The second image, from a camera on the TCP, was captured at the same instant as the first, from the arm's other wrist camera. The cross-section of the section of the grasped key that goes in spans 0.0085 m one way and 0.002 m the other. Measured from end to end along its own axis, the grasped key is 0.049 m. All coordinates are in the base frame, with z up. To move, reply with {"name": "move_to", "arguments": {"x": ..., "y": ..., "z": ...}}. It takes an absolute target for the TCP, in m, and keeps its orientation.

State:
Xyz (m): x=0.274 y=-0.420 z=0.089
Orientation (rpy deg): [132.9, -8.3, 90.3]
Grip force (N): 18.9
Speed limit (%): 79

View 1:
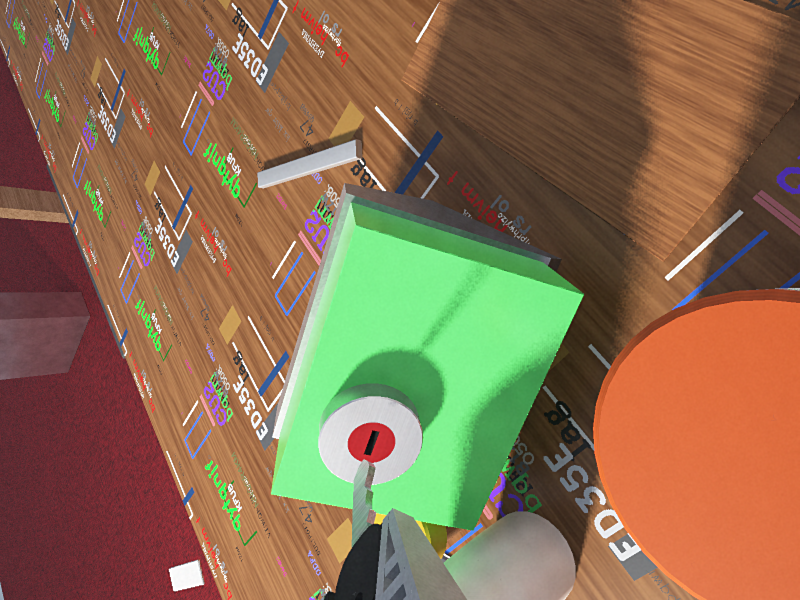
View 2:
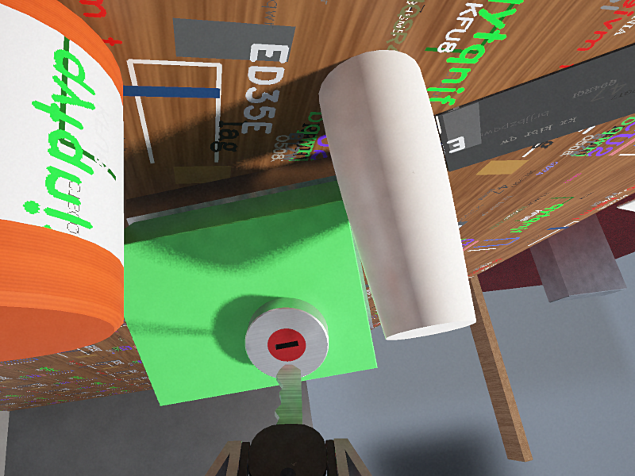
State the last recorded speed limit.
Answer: 79%
